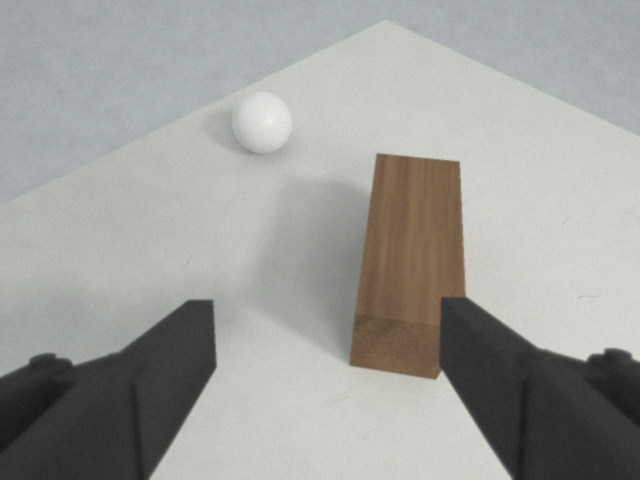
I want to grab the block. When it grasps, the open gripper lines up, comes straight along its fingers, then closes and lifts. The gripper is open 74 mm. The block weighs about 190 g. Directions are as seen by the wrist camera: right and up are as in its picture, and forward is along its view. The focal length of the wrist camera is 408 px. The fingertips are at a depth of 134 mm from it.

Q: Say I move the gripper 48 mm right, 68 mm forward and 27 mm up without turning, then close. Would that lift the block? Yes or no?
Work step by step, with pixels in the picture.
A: Open fingertips: [346, 248] and [496, 246]
Their height above the table: 58 mm
Way in: clear.
The fingers overlap it by 20 mm from their tips.
Width at the pads: 50 mm
Once gripped, the pads press on it about 5° from head-on.
Weight: about 190 g
Center of mass: [405, 262]
The pads can hold that.
Answer: Yes

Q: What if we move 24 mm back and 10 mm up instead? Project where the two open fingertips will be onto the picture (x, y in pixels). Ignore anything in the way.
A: [192, 319] and [466, 317]

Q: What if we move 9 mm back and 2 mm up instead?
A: [207, 335] and [448, 333]

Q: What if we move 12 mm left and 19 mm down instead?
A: [178, 391] and [402, 389]

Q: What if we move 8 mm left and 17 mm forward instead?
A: [204, 323] and [403, 322]

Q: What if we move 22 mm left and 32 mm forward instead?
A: [180, 316] and [361, 314]

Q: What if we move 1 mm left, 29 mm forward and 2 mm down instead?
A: [230, 321] and [415, 320]

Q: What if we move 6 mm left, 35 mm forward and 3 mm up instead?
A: [222, 308] and [400, 306]
